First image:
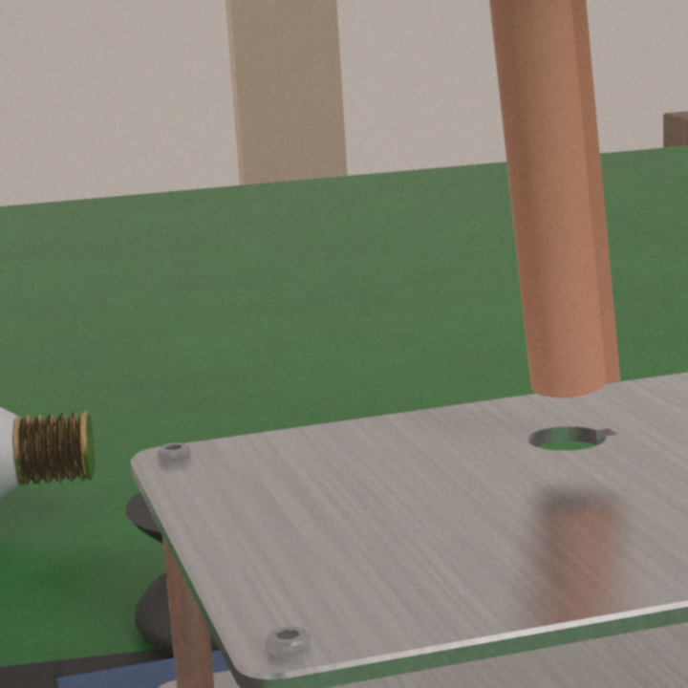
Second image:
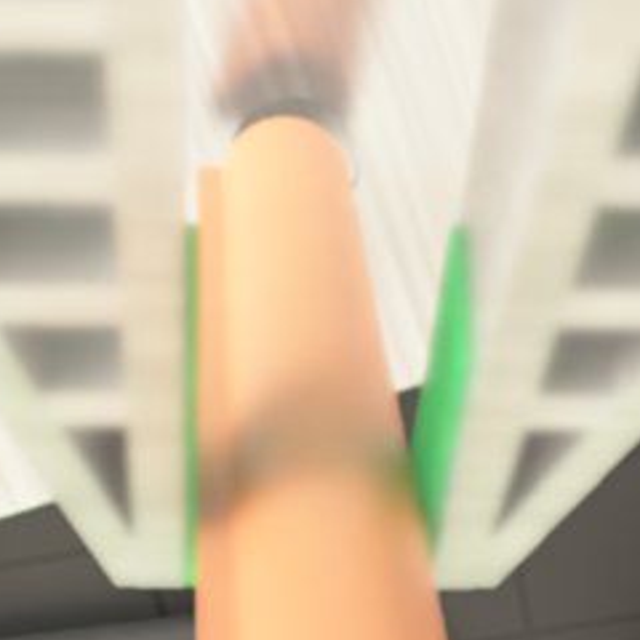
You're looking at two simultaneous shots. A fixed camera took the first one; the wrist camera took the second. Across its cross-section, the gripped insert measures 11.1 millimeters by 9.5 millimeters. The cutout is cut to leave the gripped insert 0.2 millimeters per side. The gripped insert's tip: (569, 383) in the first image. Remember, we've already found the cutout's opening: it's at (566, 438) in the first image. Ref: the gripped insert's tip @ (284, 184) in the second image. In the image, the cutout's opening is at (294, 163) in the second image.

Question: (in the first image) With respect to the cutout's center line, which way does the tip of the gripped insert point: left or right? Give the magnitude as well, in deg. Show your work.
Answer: Tip at (569, 383)
30 mm back along its center line: (545, 150)
If it were straight, that would be at (562, 144)
The difference has a component of 16.6 px left
At about 8.4 px/mm, that's 16.6 / 8.4 = 2.0 mm
Its rear end leans asin(2.0 / 30) = 4° that way, so its tip points right
Final answer: right, 4 deg
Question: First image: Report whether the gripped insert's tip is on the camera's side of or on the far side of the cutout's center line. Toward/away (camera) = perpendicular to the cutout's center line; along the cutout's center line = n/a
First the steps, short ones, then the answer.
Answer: The first image: tip at (569, 383), cutout at (566, 438)
The second image: tip at (284, 184), cutout at (294, 163)
Let g be the gap along the axis, d the offset away from the first image's camera, and s the offset to the right in the first image
s ≈ 0.5 mm
In the first image it looks 6.9 mm out along the axis: 0.95 g + 0.31 d = 6.9
In the second image it looks 1.5 mm out along the axis: 0.36 g + 0.93 d + 0.04 s = 1.5
Solving: g = 7.7 mm, d = -1.4 mm
Final answer: camera's side
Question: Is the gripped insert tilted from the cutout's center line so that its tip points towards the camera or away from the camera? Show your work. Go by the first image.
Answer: Tip at (569, 383)
30 mm back along its center line: (545, 150)
If it were straight, that would be at (562, 144)
The difference has a component of 3.4 px towards the camera
At about 1.18 px/mm, that's 3.4 / 1.18 = 2.9 mm
Its rear end leans asin(2.9 / 30) = 6° that way, so its tip points away from the camera
Final answer: away
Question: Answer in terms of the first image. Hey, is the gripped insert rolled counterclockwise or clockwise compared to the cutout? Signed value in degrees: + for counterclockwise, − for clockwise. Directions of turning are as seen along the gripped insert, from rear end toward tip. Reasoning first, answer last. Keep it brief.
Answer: Across its tip, its midline runs from (525, 387) to (613, 379)
Matched to the cutout, that would run from (528, 393) to (609, 373)
So it's rolled about 22° clockwise
Final answer: -22
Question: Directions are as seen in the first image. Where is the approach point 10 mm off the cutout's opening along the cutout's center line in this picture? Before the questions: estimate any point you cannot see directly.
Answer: (564, 362)
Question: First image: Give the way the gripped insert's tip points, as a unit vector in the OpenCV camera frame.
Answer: [0.14, 0.93, 0.33]
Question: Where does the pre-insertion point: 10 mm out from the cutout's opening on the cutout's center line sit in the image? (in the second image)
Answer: (290, 215)
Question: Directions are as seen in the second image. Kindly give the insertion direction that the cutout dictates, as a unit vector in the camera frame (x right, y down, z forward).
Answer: [0.06, -0.62, 0.78]
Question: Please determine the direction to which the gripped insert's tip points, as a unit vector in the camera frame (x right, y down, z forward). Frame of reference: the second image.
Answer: [-0.01, -0.54, 0.84]
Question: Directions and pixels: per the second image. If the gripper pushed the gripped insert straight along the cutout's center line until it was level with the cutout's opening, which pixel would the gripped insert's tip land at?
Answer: (288, 145)
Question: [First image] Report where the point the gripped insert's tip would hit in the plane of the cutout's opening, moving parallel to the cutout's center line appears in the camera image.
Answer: (570, 441)
